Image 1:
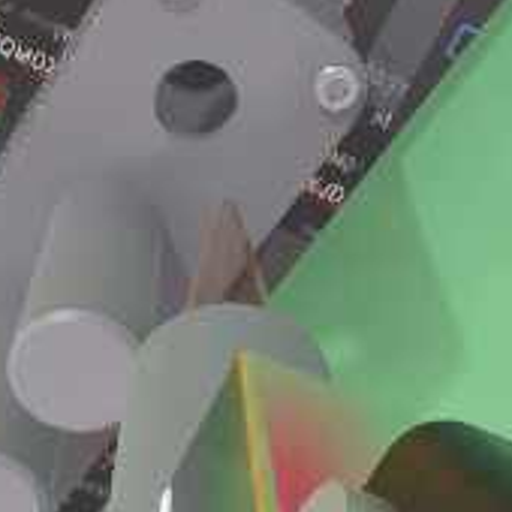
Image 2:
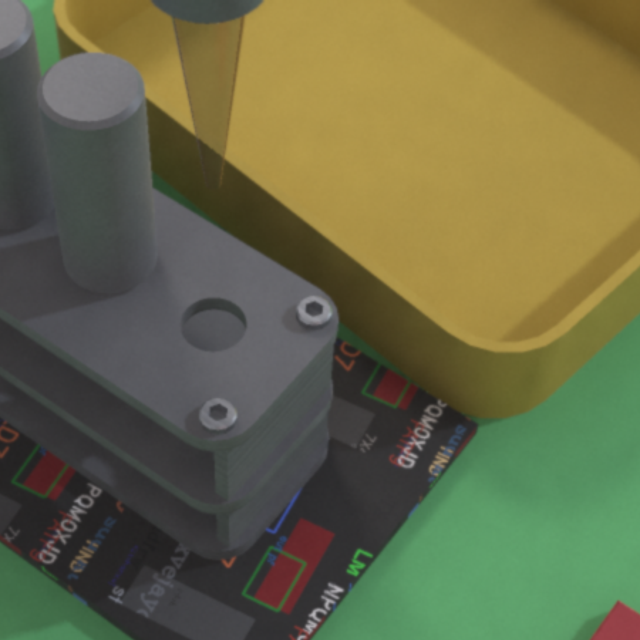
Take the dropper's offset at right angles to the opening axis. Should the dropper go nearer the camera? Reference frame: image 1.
No
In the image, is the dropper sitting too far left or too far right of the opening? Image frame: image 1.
Right
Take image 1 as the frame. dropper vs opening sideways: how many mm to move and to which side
4.5 mm, left
